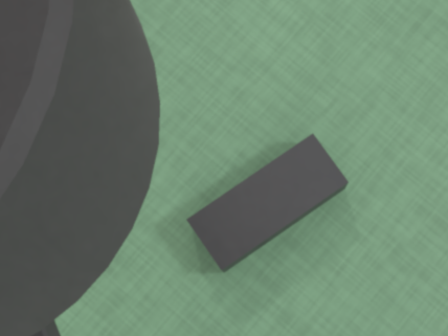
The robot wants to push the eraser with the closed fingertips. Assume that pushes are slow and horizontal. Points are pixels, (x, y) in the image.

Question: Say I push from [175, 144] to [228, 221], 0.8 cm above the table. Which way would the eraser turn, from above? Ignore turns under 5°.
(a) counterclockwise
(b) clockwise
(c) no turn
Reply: a
